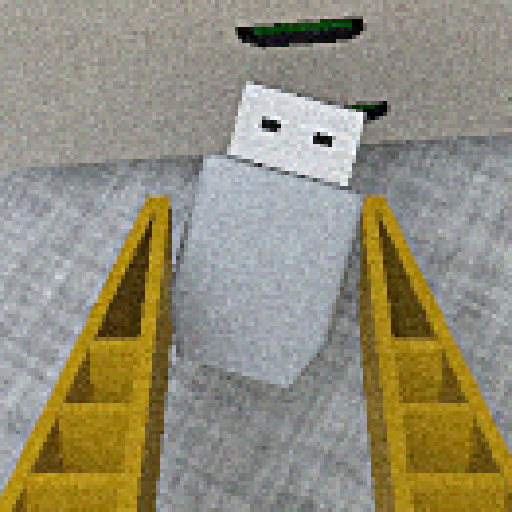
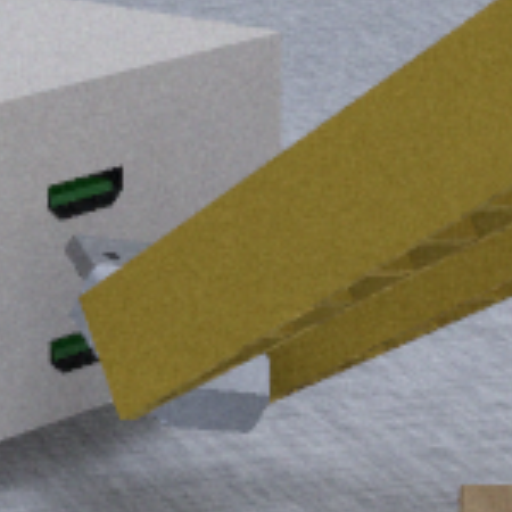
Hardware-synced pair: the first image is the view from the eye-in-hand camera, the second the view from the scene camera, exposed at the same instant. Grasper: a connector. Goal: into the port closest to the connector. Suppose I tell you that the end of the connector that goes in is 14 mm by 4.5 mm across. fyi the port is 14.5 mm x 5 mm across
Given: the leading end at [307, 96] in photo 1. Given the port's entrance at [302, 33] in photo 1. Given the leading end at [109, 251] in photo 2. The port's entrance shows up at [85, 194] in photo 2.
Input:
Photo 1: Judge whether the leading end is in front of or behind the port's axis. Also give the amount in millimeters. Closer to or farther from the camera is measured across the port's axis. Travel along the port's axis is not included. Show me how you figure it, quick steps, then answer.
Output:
Photo 1: leading end at [307, 96], port at [302, 33]
Photo 2: leading end at [109, 251], port at [85, 194]
Let g be the gap along the axis, d the offset away from photo 1's camera, and s the offset to the right in photo 1
s ≈ 0.6 mm
In photo 1 it looks 7.3 mm out along the axis: 0.86 g + 0.5 d = 7.3
In photo 2 it looks 6.6 mm across the axis (down is positive): 0.99 d - 0.15 s = 6.6
Solving: g = 4.6 mm, d = 6.8 mm
So: 6.8 mm behind
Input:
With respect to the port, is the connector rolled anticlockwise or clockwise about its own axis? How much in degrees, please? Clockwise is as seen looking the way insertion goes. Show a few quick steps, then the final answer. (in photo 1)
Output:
Across its leading end, its midline runs from [248, 80] to [366, 111]
Matched to the port, that would run from [250, 80] to [365, 111]
So it's rolled about 11° clockwise
So: 11° clockwise
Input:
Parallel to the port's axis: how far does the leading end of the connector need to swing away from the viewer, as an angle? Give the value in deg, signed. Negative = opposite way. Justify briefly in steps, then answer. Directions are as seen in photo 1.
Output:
If it were straight, the connector would be seen about 62° from end-on
It's seen about 91° from end-on
Its back end leans 91 - 62 = 29° away from the viewer, so its leading end points toward the viewer
So: 29
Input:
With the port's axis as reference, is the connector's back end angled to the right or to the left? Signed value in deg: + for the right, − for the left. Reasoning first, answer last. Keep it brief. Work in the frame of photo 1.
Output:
Leading end at [307, 96]
30 mm back along its center line: [239, 351]
If it were straight, that would be at [306, 350]
The difference has a component of 68.9 px to the left
At about 9.2 px/mm, that's 68.9 / 9.2 = 7.5 mm
Its back end leans asin(7.5 / 30) = 14° that way, so its leading end points to the right
So: -14
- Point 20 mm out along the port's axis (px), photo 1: [300, 195]
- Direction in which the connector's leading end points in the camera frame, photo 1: [0.26, -0.96, 0.09]
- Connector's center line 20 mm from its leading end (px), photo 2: [177, 349]
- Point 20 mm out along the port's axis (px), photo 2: [205, 219]
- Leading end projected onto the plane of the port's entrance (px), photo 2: [83, 245]
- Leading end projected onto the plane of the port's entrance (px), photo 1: [307, 62]
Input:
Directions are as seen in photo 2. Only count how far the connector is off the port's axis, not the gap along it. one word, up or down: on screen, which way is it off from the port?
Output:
down
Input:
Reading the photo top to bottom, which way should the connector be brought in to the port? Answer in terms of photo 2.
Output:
Toward the top
